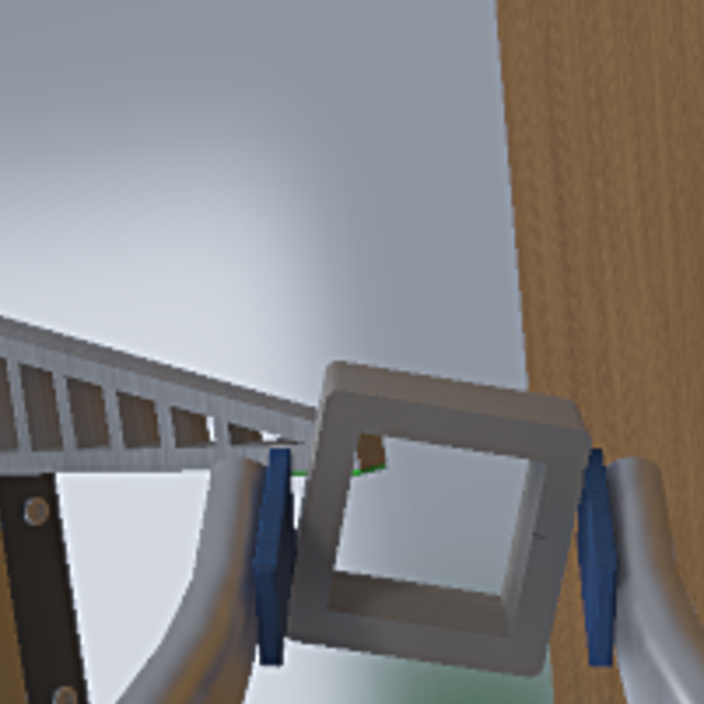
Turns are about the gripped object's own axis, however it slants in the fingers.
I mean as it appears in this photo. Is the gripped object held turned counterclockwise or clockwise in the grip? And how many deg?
Clockwise, 10.7°

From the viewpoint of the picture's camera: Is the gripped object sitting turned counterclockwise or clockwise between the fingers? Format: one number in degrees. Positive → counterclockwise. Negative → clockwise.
-10.7
